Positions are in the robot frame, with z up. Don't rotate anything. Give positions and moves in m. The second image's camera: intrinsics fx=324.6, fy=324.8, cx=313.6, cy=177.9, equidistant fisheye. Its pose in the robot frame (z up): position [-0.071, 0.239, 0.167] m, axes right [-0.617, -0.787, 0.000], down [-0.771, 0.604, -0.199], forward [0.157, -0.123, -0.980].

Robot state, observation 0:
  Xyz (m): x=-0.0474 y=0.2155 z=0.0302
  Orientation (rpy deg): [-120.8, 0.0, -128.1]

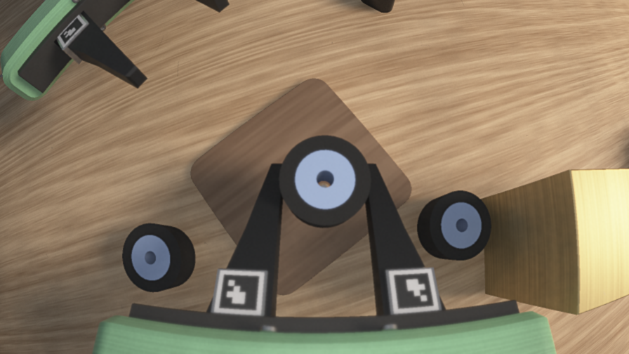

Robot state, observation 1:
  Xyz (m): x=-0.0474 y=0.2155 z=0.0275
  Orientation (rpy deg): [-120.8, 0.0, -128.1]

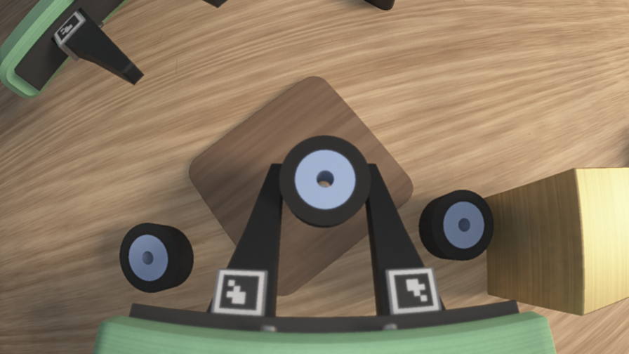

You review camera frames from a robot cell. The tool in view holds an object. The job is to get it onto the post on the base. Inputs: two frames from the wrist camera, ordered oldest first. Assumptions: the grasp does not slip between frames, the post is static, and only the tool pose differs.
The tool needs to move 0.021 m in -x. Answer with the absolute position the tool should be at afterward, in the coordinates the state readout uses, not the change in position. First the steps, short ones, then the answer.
Now at x=-0.0474 y=0.2155 z=0.0275
Move by x=-0.0210 y=0.0000 z=0.0000
x: -0.0474 - 0.0210 = -0.0684
y: 0.2155 + 0.0000 = 0.2155
z: 0.0275 + 0.0000 = 0.0275
=> x=-0.0684 y=0.2155 z=0.0275
